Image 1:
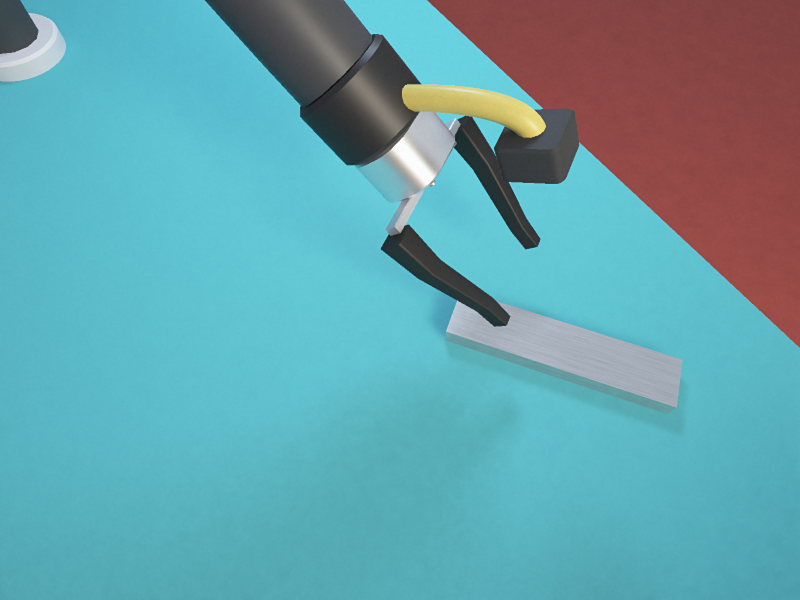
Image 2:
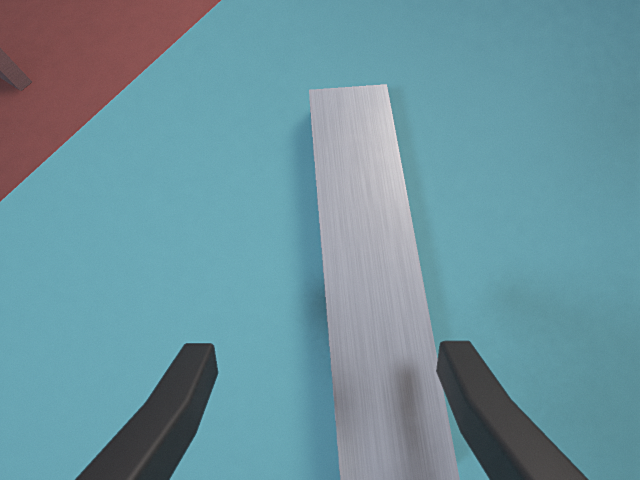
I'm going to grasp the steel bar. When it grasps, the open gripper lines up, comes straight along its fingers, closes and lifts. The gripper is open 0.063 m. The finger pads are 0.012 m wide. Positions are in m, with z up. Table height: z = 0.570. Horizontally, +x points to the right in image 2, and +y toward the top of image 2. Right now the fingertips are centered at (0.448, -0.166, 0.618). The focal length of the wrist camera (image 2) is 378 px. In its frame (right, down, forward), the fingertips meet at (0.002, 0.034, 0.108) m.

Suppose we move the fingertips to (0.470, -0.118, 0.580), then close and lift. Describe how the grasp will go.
It's held firmly, and lifts cleanly.
